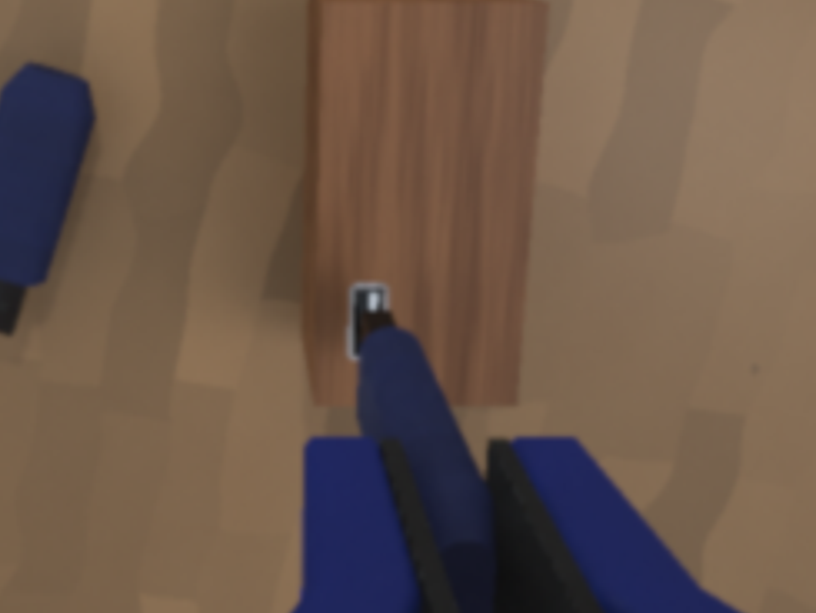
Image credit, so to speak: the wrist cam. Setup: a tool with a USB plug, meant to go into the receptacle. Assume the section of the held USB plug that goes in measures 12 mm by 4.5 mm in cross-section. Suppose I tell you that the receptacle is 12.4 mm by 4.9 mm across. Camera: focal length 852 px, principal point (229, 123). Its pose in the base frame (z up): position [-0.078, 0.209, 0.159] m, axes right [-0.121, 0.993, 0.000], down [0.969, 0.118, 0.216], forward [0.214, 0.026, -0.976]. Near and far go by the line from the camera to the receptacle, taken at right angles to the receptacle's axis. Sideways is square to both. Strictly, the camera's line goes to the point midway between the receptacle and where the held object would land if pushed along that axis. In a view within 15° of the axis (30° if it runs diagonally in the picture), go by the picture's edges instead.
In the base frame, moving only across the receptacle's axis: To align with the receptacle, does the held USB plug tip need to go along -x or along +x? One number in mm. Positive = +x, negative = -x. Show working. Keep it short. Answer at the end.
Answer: Move right ≈ 0.1 mm, along [-0.45, 0.89, 0.00]
Move to the far side ≈ 0.2 mm, along [0.89, 0.45, 0.00]
x: 0.1 × -0.45 + 0.2 × 0.89 = 0.1 mm
=> 0.1
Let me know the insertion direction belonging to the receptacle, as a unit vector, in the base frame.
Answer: [0.00, 0.00, -1.00]
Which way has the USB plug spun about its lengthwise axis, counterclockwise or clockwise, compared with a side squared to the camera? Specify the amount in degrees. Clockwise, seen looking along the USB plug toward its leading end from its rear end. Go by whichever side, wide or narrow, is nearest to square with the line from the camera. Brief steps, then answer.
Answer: Across its leading end, its midline runs from (360, 343) to (389, 343)
Square to the camera, that would run from (361, 348) to (388, 339)
So it's rolled about 20° clockwise
=> Clockwise, 20°
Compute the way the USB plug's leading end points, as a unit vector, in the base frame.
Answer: [0.00, 0.00, -1.00]
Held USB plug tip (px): (375, 343)
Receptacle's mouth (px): (367, 322)
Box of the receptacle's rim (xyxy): [352, 287, 384, 356]
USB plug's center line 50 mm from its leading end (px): (456, 575)
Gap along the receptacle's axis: 7.9 mm
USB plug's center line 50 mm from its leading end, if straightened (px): (457, 575)
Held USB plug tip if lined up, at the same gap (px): (375, 344)
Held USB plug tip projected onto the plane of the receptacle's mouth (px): (367, 321)
